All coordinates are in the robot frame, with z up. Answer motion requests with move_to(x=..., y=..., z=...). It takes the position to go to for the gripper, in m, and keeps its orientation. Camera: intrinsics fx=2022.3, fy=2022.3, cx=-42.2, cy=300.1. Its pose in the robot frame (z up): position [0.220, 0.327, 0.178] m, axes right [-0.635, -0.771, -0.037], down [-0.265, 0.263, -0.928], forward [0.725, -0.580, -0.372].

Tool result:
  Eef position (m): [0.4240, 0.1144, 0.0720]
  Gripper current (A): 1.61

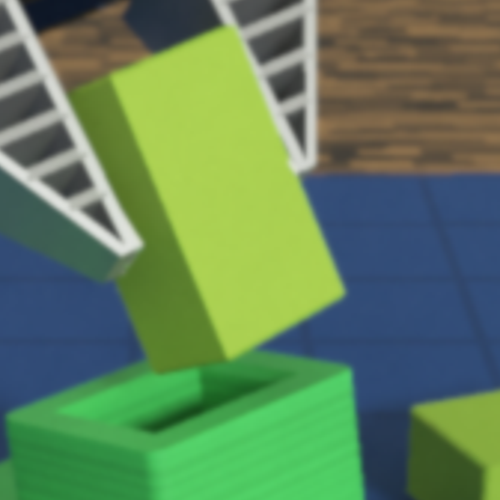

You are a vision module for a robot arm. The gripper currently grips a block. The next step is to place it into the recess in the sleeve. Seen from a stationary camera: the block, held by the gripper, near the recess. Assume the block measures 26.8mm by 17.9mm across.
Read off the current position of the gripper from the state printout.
[0.4240, 0.1144, 0.0720]
